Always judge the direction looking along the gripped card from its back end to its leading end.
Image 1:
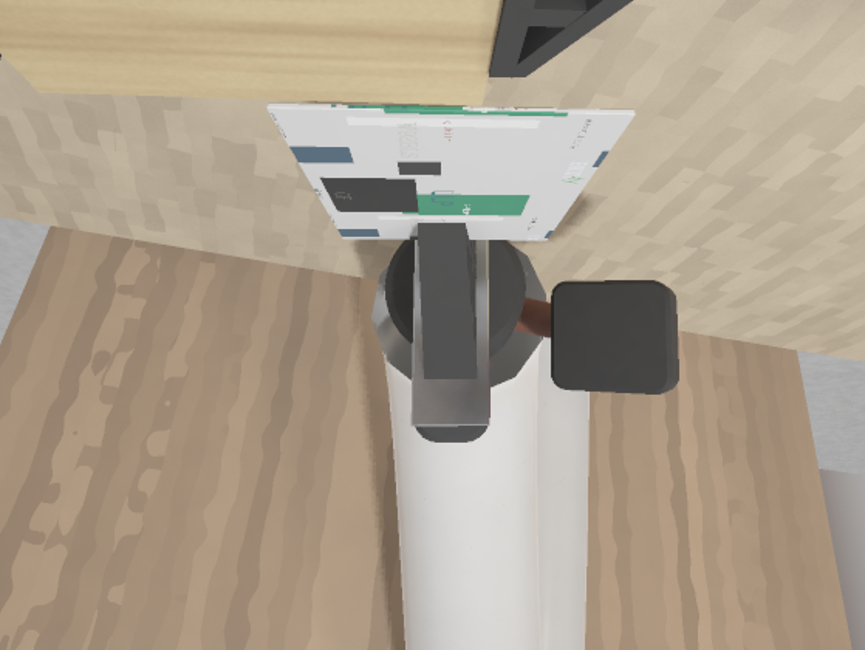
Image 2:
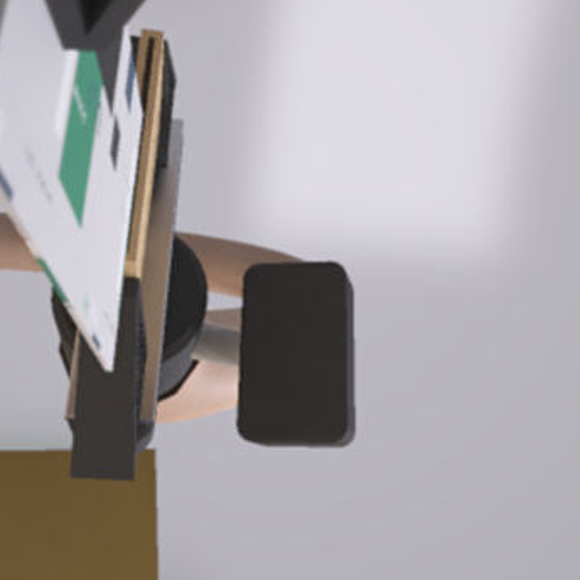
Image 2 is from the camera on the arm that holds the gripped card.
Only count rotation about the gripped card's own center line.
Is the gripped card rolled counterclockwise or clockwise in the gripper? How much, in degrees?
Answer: 0°
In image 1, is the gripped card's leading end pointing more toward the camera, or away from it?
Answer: toward
